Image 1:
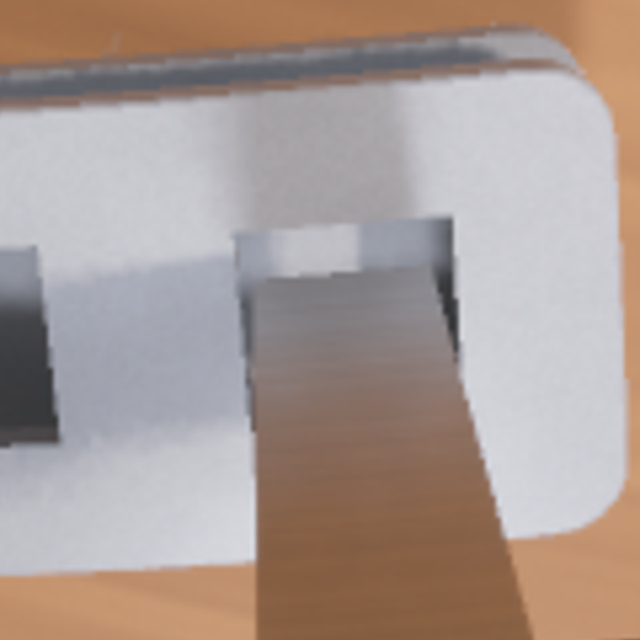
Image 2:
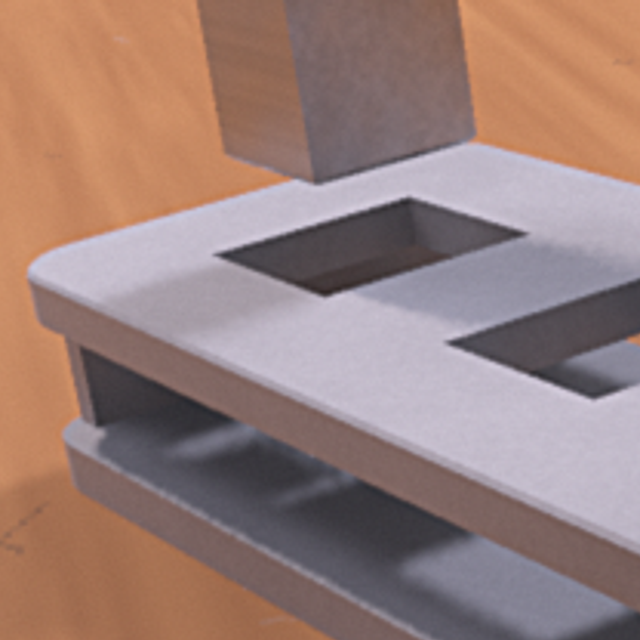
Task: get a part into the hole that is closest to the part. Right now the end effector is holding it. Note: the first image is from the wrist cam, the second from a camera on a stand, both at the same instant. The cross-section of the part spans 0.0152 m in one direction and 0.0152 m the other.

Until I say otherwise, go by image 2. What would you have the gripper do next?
It's lined up and straight, so push it straight in.

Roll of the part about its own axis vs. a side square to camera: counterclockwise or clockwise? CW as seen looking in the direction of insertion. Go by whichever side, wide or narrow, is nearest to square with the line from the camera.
Counterclockwise
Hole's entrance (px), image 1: [350, 326]
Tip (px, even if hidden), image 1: [347, 351]
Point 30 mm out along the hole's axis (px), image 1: [369, 461]
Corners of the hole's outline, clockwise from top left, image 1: [232, 233], [452, 214], [464, 414], [250, 432]
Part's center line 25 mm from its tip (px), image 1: [363, 470]
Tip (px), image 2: [350, 151]
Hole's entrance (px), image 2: [369, 244]
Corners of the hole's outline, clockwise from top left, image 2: [210, 254], [409, 196], [532, 233], [324, 298]
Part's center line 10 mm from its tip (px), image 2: [330, 26]
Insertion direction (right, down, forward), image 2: [0.12, 0.88, 0.45]
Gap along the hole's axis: 8.0 mm
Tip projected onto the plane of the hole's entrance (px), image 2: [365, 247]
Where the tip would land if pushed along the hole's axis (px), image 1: [343, 319]
